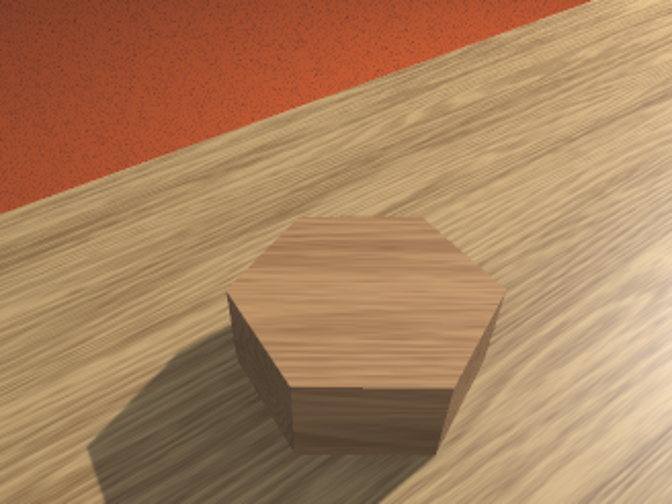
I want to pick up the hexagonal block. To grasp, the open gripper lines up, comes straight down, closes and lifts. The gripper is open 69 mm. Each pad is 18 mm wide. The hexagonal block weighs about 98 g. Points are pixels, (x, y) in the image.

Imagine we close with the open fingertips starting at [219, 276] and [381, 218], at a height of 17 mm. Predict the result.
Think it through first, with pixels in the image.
Way in: clear.
The fingers overlap it by 17 mm from their tips.
They meet a corner or a slope.
That's too steep for friction to hold.
Answer: It slips out as the fingers close.
